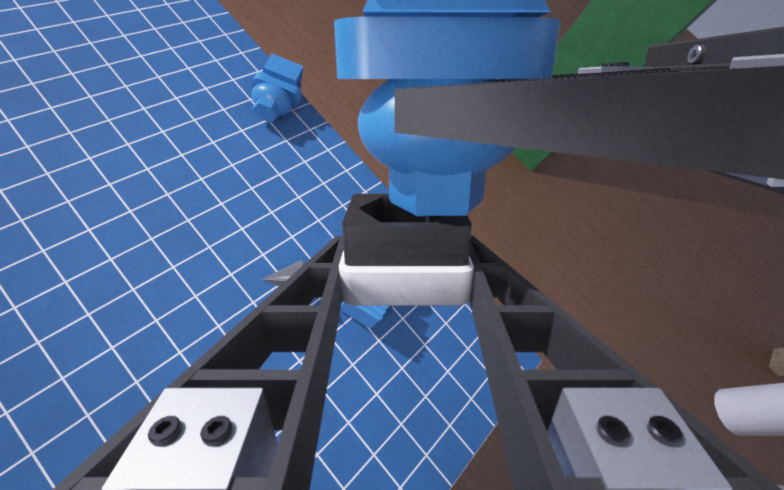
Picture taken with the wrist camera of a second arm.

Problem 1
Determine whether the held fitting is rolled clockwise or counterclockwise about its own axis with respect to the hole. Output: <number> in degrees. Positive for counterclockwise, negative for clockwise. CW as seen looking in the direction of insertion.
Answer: +1
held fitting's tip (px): (436, 202)
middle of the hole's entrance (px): (405, 207)
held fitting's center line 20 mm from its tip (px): (439, 132)
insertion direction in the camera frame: [0.00, 0.92, 0.40]
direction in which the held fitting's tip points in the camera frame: [0.00, 0.92, 0.40]
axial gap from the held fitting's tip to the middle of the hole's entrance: 2 mm
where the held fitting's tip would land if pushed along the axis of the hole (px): (436, 208)
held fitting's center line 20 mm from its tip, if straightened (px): (439, 132)
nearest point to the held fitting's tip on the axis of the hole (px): (405, 202)
